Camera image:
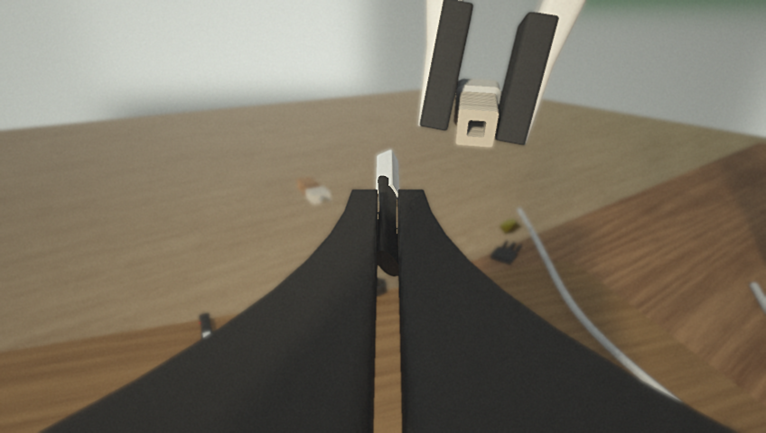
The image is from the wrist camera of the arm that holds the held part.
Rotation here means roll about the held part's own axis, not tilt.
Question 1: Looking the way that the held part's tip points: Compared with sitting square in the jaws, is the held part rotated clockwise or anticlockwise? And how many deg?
26 degrees anticlockwise
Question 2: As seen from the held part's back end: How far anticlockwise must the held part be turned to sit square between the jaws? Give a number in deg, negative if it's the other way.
-26
